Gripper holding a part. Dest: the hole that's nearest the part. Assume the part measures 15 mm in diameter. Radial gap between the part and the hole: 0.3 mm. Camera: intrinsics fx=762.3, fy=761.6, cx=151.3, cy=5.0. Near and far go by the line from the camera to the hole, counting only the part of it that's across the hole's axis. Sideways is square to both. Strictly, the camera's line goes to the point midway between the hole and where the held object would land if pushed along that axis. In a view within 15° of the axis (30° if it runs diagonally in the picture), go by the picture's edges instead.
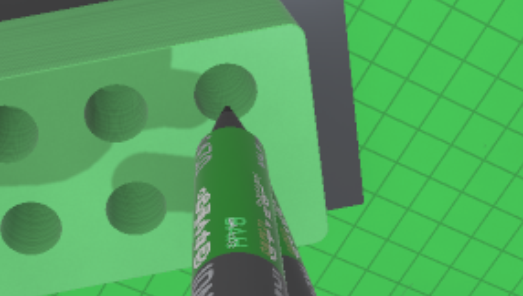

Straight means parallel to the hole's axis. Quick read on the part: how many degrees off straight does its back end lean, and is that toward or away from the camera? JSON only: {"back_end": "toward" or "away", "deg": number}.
{"back_end": "toward", "deg": 3}
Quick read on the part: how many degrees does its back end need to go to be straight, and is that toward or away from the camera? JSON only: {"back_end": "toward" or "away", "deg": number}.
{"back_end": "away", "deg": 3}
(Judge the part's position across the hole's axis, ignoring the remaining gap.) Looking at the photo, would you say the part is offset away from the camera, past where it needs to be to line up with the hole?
Yes
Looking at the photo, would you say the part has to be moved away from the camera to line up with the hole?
No
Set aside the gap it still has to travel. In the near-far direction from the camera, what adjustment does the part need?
Move it nearer the camera.
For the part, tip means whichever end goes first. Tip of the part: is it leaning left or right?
Right.
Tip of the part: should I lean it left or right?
Left.
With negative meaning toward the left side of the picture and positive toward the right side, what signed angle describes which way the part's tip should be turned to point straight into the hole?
-7°
